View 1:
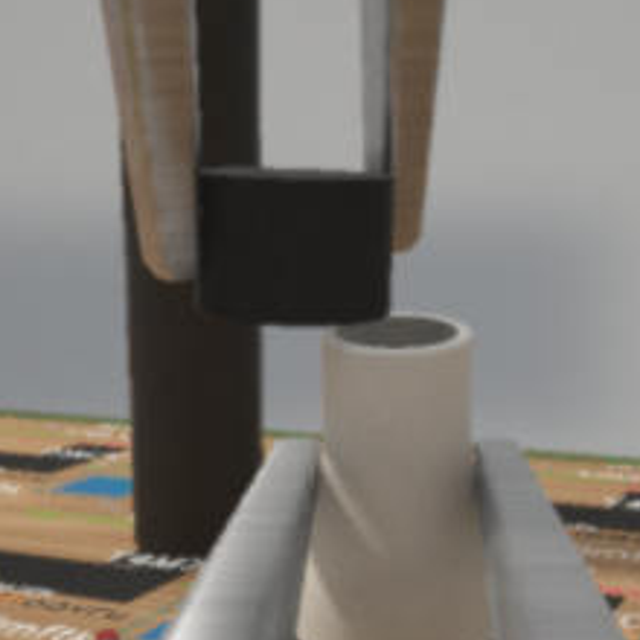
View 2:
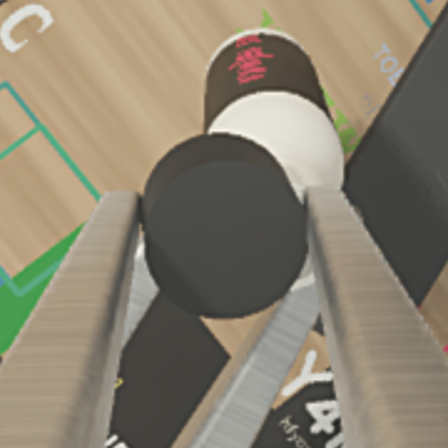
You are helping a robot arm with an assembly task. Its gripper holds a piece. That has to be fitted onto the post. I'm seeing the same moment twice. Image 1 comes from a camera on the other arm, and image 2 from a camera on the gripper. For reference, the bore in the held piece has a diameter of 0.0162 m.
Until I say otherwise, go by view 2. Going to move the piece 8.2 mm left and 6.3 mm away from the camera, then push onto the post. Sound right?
No. That move goes the wrong way. Tilt the piece's back end 5 degrees left and 4 degrees away from the camera, pivoting on its leading end. Shift the piece 8.2 mm right and 6.3 mm away from the camera. Then push it straight on.
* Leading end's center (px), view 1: (293, 311)
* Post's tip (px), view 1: (396, 331)
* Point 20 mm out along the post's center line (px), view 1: (396, 130)
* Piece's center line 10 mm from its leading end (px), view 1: (295, 211)
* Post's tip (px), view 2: (283, 239)
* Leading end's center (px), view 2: (217, 204)
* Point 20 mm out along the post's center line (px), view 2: (293, 310)
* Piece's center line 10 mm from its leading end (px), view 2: (224, 230)
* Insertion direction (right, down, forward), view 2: [-0.02, -0.25, 0.97]
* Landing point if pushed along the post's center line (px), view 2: (217, 199)
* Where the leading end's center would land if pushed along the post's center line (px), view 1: (294, 329)
